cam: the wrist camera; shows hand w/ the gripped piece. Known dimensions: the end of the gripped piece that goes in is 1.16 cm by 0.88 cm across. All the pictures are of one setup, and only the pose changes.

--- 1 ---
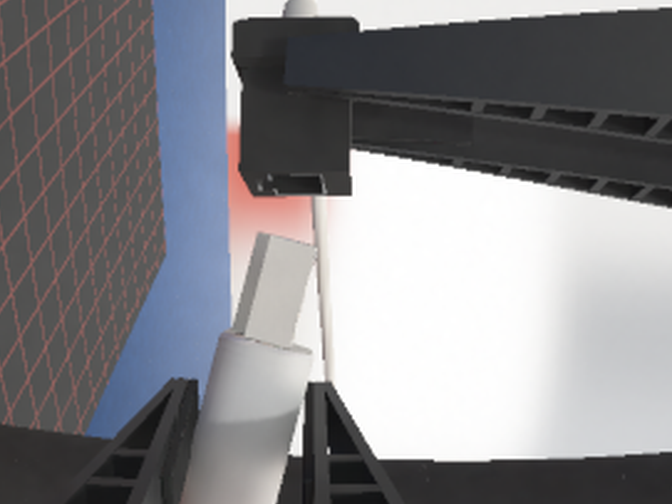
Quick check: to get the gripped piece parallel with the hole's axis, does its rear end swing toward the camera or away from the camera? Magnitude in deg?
Toward, 8.1 degrees
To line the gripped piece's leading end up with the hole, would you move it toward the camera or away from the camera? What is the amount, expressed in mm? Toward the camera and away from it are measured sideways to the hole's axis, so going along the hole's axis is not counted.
Away, 4.7 mm
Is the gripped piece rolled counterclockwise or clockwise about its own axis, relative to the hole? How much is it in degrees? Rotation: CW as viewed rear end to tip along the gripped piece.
Clockwise, 3.9 degrees
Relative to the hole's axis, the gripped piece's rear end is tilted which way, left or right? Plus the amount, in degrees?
Left, 14.0 degrees
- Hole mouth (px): (297, 184)
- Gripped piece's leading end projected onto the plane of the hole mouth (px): (296, 177)
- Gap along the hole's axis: 9.6 mm

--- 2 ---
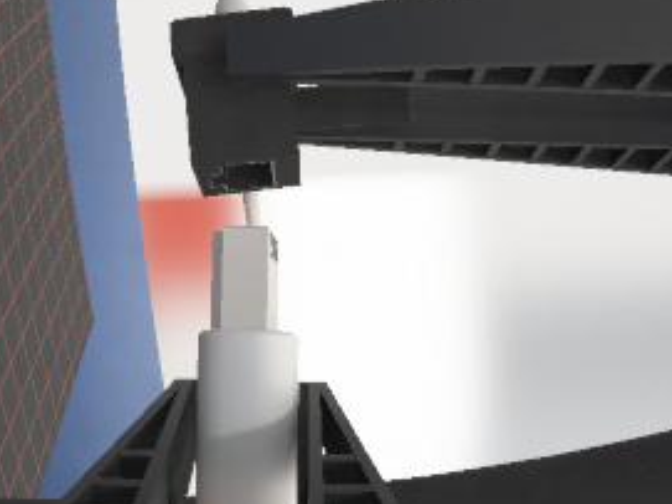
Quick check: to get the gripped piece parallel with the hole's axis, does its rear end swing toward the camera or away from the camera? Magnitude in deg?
Toward, 3.5 degrees
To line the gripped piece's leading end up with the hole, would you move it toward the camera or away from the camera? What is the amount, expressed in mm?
Away, 1.6 mm
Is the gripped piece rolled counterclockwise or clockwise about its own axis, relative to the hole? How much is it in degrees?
Counterclockwise, 5.8 degrees
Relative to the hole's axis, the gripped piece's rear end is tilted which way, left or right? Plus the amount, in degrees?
Left, 7.4 degrees
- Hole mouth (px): (248, 176)
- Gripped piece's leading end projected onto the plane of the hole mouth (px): (245, 173)
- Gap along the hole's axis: 9.5 mm

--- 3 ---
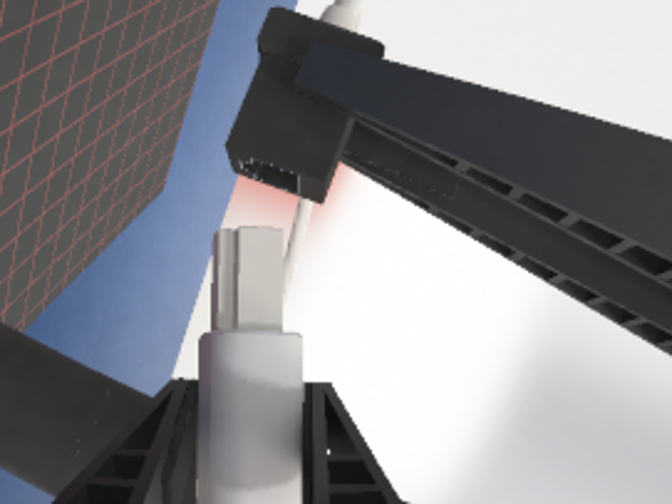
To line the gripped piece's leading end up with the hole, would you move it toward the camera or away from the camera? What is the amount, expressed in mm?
Away, 5.4 mm
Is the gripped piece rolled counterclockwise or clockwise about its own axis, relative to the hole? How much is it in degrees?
Clockwise, 17.6 degrees
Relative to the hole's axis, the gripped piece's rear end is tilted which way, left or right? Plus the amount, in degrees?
Right, 19.7 degrees
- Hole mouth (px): (276, 176)
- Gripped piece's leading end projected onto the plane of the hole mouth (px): (277, 169)
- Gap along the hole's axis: 10.6 mm

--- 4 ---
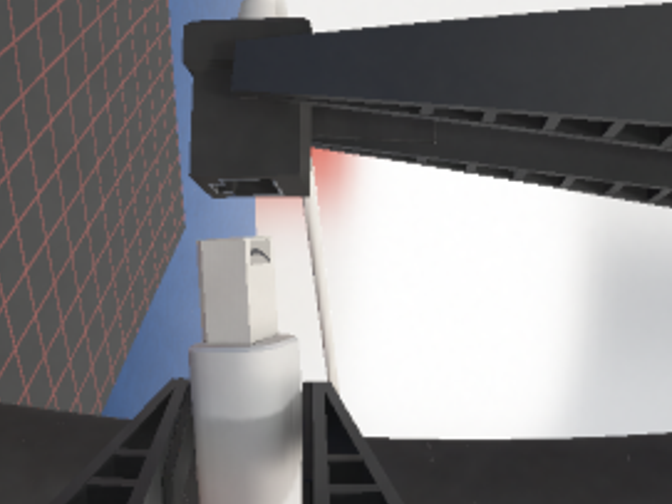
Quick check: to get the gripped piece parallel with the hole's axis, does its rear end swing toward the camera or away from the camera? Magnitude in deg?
Toward, 7.9 degrees
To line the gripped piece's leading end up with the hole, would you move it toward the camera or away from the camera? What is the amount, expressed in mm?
Away, 5.1 mm
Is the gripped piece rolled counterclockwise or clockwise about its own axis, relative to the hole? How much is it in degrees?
Counterclockwise, 11.9 degrees
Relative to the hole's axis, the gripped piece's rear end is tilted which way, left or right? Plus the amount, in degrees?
Right, 4.3 degrees
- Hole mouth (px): (252, 187)
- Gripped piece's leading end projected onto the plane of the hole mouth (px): (239, 180)
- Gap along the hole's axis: 8.4 mm

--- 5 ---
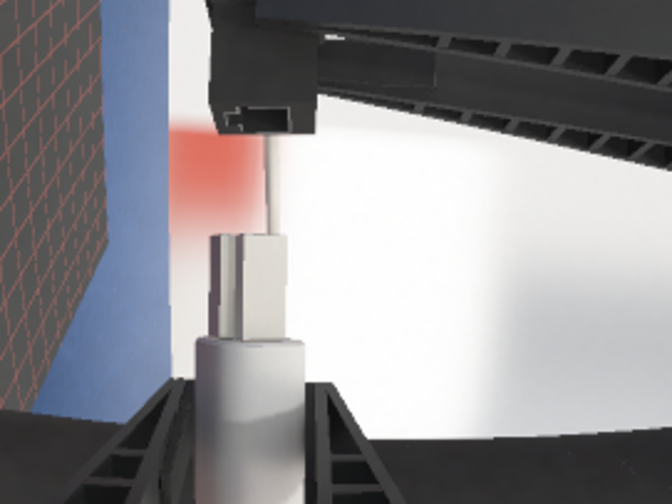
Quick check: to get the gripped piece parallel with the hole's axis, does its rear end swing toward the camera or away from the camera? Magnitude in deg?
Toward, 7.4 degrees
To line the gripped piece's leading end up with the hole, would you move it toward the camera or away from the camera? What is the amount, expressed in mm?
Away, 4.0 mm
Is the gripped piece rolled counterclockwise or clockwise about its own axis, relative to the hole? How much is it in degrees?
Clockwise, 24.8 degrees
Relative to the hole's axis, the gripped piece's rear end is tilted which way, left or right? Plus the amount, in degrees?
Right, 0.4 degrees
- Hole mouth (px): (264, 119)
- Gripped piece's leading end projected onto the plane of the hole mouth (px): (254, 111)
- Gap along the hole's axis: 19.0 mm

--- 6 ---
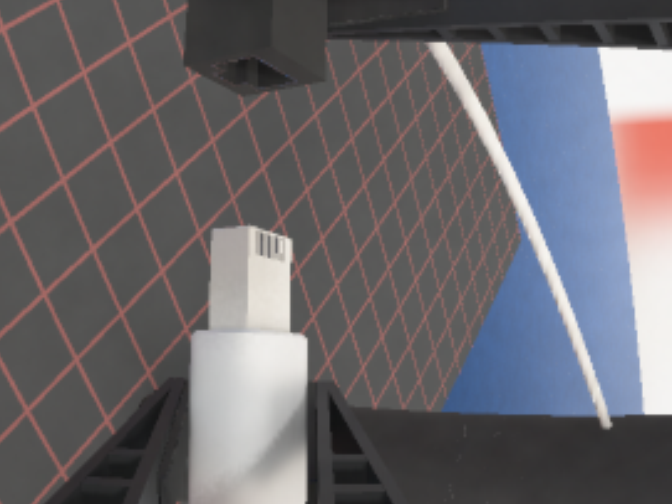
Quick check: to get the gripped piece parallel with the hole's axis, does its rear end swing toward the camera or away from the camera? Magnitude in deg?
Away, 0.2 degrees
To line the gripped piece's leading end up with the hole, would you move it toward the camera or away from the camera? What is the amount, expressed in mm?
Toward, 0.1 mm
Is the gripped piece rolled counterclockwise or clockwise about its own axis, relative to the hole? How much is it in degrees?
0.0 degrees
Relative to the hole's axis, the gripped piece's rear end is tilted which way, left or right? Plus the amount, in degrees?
0.0 degrees
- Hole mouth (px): (256, 73)
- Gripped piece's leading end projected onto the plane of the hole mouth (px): (256, 73)
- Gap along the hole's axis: 25.4 mm

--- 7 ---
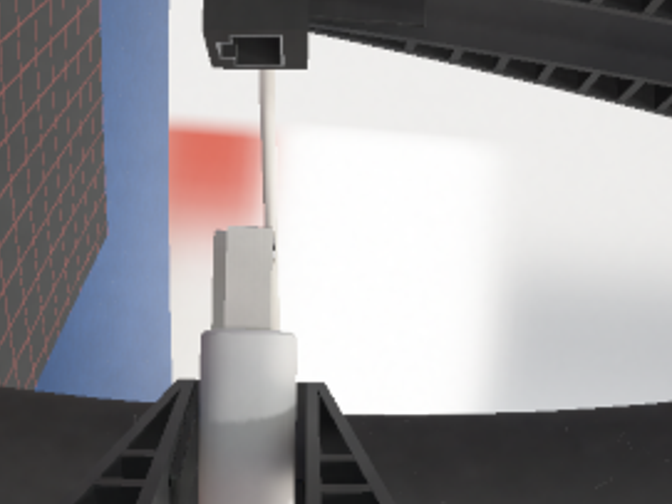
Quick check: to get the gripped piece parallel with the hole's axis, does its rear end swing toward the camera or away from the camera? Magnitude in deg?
0.0 degrees
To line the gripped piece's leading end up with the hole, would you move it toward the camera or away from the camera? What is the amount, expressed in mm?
0.0 mm
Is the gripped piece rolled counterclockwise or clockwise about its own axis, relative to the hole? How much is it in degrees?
0.0 degrees
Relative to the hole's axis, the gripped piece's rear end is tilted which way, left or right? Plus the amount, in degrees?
0.0 degrees
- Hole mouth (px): (257, 50)
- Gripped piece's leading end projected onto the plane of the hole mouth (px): (257, 50)
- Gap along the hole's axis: 29.3 mm

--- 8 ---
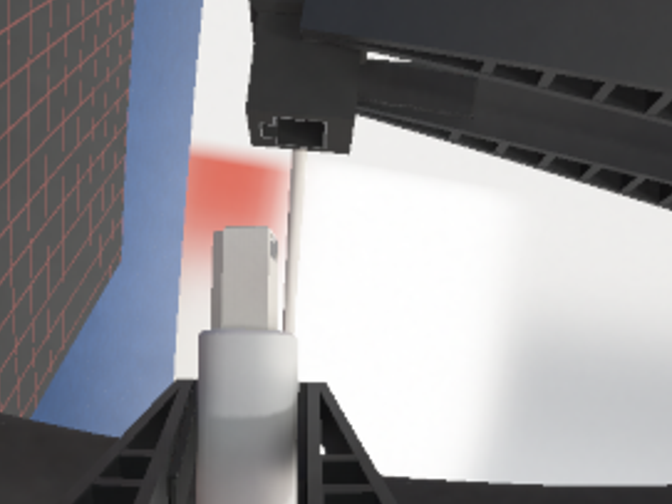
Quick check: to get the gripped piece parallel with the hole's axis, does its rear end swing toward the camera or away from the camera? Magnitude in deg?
Toward, 1.9 degrees
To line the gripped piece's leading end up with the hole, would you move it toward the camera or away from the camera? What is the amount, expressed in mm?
Toward, 1.0 mm
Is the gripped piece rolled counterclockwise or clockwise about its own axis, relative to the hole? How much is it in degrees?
Counterclockwise, 4.9 degrees
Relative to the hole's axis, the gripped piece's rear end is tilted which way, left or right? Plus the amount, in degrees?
Right, 4.9 degrees
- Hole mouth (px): (300, 133)
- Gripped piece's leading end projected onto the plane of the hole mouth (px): (263, 131)
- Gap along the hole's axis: 16.2 mm
